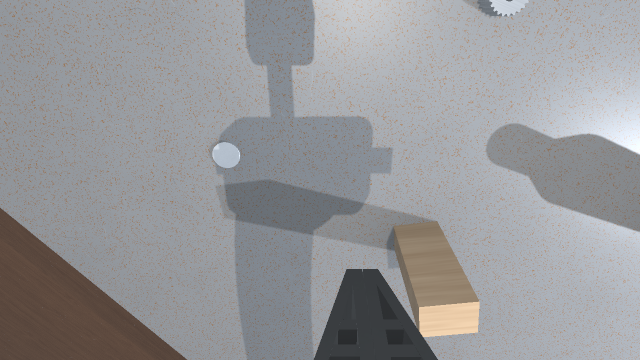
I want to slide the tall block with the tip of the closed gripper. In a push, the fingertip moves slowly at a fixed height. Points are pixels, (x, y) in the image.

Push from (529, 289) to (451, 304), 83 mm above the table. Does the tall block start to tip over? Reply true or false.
true
